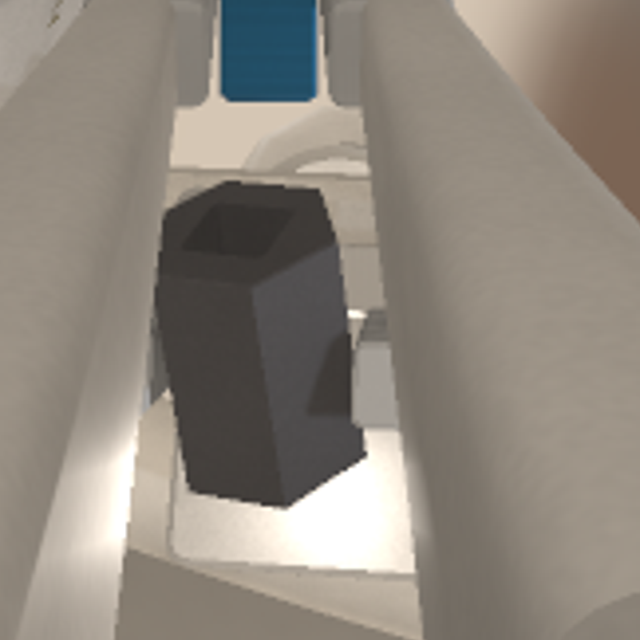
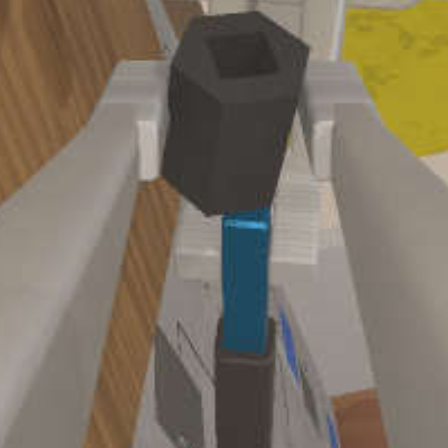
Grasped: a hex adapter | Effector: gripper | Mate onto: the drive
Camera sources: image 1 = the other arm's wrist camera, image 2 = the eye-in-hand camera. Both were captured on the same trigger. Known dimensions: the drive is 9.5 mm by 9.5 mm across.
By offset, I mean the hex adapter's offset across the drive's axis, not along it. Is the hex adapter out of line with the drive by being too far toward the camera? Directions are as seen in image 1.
No
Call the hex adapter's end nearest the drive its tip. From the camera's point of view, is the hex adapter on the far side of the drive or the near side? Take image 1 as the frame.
The far side
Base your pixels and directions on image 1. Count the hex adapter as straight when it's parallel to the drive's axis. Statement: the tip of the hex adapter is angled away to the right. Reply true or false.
false
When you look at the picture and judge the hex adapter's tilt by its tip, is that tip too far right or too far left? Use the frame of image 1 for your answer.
The tip is too far left.
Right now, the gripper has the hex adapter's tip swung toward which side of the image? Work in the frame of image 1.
Left
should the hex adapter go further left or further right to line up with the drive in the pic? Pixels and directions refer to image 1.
further right
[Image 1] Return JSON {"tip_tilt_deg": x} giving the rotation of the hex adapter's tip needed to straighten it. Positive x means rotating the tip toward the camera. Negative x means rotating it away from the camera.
{"tip_tilt_deg": -7}
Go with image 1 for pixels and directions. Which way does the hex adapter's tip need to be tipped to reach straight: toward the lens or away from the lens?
Away from the lens, by 7°.
